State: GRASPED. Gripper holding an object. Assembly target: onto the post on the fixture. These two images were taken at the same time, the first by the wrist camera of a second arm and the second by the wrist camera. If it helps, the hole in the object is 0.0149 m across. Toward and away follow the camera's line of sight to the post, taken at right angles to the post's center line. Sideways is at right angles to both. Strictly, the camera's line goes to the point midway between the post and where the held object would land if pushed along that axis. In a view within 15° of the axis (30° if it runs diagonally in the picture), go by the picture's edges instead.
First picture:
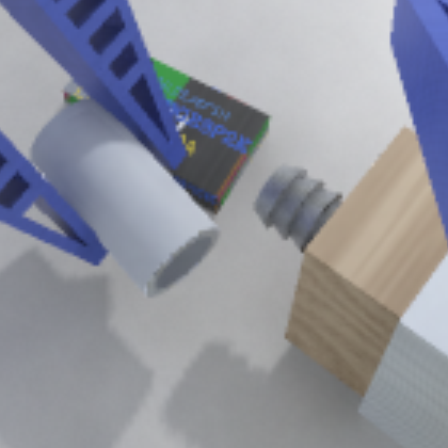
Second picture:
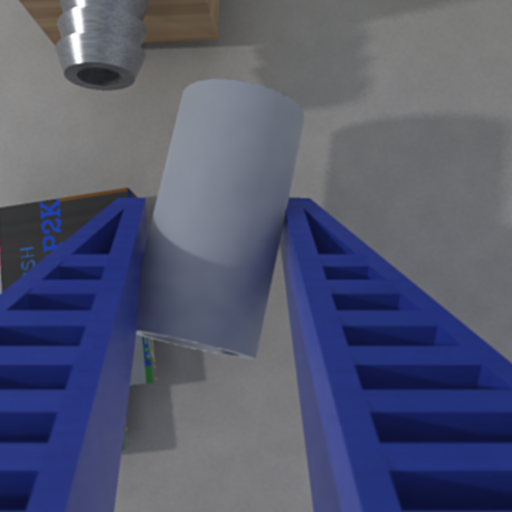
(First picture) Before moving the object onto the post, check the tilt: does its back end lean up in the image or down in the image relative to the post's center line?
Up
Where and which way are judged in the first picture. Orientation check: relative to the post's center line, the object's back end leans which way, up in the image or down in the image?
Up
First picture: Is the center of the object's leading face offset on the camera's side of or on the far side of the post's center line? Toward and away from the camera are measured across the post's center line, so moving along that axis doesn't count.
Camera's side
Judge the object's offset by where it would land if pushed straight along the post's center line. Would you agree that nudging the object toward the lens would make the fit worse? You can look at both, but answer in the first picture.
Yes
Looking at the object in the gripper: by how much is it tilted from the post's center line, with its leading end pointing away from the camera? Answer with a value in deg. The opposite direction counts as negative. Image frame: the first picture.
-1
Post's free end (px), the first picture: (270, 187)
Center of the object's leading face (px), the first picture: (183, 262)
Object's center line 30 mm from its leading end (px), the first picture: (91, 158)
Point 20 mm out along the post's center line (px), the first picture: (194, 134)
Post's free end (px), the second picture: (99, 77)
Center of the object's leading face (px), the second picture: (243, 106)
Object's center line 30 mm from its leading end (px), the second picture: (202, 289)
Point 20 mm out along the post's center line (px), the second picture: (92, 198)
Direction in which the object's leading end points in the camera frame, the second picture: [0.21, -0.95, 0.21]
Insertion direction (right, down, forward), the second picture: [0.03, -0.98, 0.18]
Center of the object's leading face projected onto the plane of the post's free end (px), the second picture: (244, 81)
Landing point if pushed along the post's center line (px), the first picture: (200, 275)
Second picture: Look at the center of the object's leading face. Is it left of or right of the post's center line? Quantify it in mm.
Right, 23.1 mm
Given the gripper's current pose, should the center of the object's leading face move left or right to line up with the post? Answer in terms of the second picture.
Left
